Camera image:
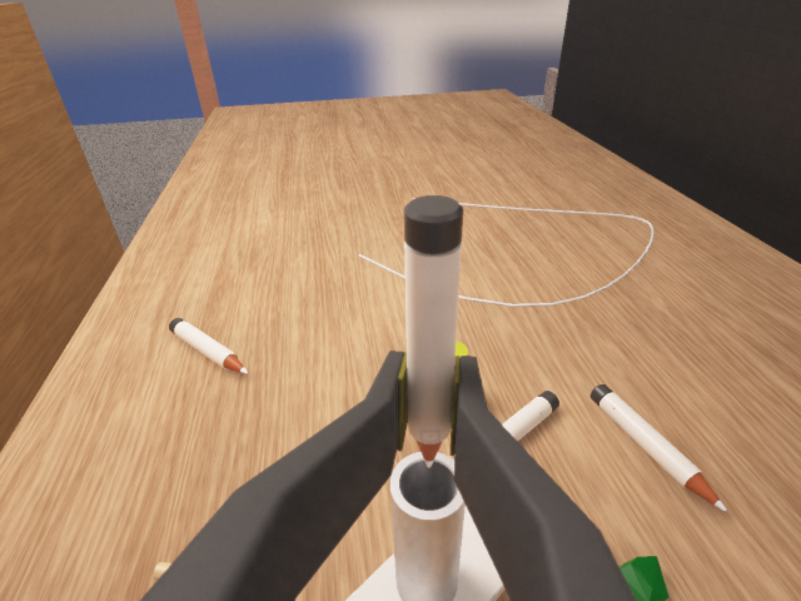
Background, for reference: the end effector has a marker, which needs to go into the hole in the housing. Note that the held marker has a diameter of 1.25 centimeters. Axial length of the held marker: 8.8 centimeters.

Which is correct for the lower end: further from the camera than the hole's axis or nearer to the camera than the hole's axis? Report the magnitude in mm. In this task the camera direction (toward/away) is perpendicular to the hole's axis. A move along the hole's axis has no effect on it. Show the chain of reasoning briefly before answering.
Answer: Lower end at (428, 465), hole at (428, 483)
Gap along the axis ≈ 18.6 mm
Pushed straight in, it lands at (428, 499)
Its miss has a component of 16.6 px nearer to the camera
Scale that way ≈ 2.64 px/mm
Offset = 16.6 / 2.64 = 6.3 mm
=> 6.3 mm nearer

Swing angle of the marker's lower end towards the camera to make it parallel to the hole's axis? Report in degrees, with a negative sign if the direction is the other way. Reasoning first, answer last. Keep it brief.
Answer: Lower end at (428, 465)
50 mm back along its center line: (431, 344)
If it were straight, that would be at (431, 344)
The difference has a component of 0.0 px nearer to the camera
At about 2.58 px/mm, that's 0.0 / 2.58 = 0.0 mm
Its rear end leans asin(0.0 / 50) = 0° that way
=> 0
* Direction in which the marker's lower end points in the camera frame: [0.02, 0.82, 0.58]
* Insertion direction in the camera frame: [0.02, 0.82, 0.58]
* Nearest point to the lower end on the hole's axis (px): (429, 449)
